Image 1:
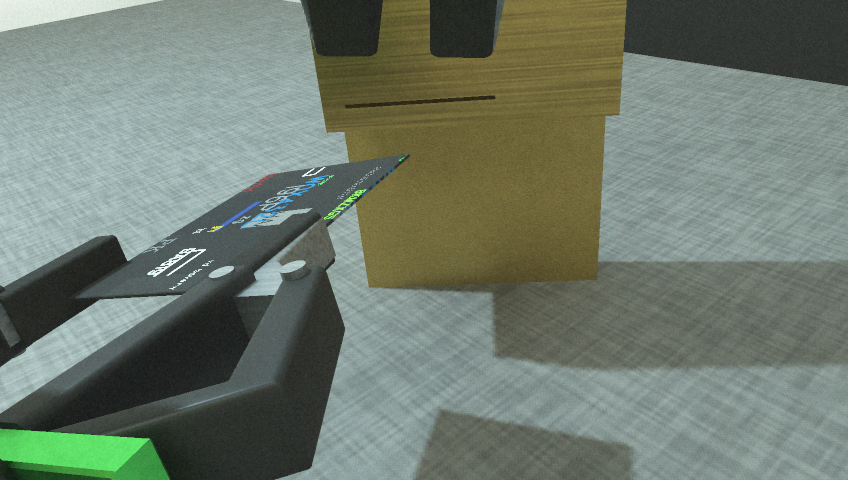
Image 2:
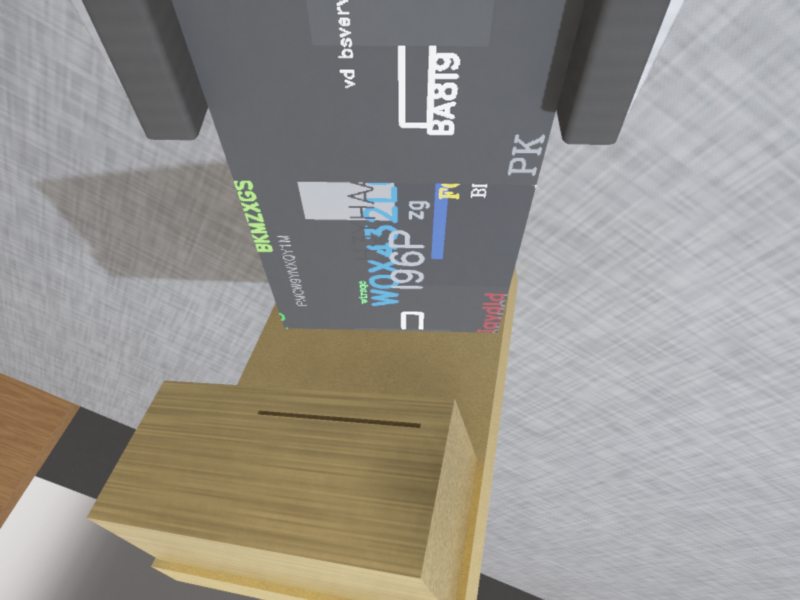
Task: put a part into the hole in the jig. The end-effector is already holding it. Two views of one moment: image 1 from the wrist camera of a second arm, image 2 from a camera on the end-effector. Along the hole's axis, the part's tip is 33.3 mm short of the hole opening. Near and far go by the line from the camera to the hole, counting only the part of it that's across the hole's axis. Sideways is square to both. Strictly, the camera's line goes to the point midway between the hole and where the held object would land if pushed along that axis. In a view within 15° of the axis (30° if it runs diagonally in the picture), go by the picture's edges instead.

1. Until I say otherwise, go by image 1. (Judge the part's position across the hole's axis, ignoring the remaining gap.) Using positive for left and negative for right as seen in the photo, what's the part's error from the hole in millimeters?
+19 mm
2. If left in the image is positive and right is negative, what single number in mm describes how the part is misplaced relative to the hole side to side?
+19 mm
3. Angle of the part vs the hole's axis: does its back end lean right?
no
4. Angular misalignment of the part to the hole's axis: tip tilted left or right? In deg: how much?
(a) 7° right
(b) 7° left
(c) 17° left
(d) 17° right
d
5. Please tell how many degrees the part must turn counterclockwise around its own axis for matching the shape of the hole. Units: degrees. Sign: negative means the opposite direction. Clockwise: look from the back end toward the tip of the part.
-11
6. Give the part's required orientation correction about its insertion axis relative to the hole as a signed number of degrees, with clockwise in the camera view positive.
11°
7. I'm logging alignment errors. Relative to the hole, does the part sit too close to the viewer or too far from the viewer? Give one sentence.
It sits too far from the viewer.
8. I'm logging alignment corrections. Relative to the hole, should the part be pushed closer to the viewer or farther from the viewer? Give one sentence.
It should be pushed closer to the viewer.
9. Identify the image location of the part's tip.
[335, 165]
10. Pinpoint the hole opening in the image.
[419, 102]
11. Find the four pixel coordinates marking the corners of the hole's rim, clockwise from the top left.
[347, 104], [492, 95], [492, 99], [347, 108]
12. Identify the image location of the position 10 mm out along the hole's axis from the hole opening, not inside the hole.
[417, 111]
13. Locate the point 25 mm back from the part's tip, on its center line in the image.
[296, 193]
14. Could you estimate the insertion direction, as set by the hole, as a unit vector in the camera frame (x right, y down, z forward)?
[0.07, -0.50, 0.86]
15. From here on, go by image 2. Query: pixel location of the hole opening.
[334, 418]
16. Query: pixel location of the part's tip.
[390, 329]
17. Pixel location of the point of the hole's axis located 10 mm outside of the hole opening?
[322, 401]
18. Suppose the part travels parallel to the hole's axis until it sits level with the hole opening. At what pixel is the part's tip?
[421, 398]
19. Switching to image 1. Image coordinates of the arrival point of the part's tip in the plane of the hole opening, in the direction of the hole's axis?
[352, 129]
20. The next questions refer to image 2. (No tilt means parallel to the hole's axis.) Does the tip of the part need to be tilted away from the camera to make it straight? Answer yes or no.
no
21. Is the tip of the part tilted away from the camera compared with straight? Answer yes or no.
yes
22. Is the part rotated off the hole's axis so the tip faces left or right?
left
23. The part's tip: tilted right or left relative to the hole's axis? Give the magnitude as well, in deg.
9° left
